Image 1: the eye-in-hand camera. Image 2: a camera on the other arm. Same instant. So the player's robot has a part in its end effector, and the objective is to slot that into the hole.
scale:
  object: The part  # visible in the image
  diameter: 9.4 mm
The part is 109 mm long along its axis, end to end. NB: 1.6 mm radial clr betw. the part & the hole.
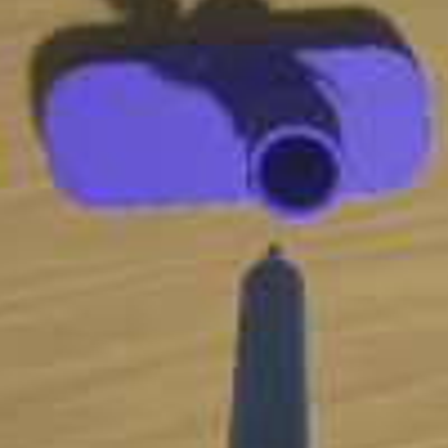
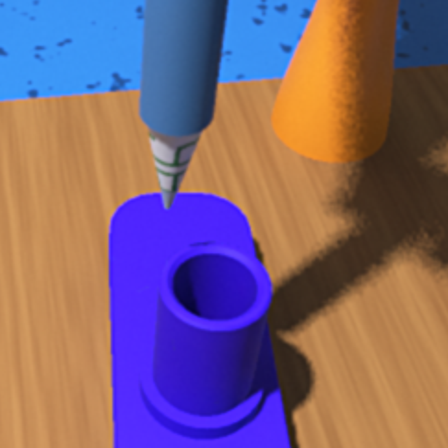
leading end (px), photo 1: (274, 244)
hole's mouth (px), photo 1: (296, 173)
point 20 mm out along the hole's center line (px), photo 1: (300, 218)
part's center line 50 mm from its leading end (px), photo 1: (270, 397)
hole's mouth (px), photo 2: (215, 282)
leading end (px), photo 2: (167, 206)
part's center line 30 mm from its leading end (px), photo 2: (184, 26)
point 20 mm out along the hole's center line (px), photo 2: (230, 186)
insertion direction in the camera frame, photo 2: [-0.01, 0.70, 0.71]
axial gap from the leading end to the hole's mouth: 11.7 mm
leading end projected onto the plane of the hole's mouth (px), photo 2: (163, 260)
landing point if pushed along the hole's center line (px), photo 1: (273, 217)

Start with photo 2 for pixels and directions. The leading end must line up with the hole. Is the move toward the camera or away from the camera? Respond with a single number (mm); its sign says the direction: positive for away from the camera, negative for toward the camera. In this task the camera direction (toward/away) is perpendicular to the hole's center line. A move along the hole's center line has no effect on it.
-3.0

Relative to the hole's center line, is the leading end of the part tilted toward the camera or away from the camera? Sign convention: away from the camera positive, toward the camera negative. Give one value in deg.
-1
